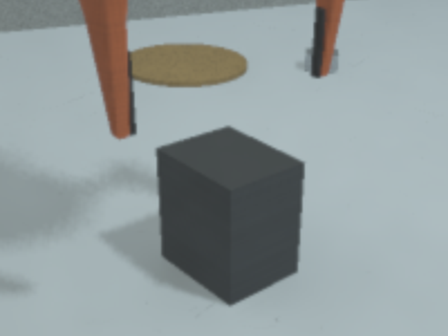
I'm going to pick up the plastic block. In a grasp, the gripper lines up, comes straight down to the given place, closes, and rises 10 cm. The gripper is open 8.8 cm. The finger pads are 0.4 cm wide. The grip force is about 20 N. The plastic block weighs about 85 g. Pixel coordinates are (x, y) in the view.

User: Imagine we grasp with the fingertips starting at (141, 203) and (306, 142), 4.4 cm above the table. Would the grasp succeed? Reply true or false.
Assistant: true
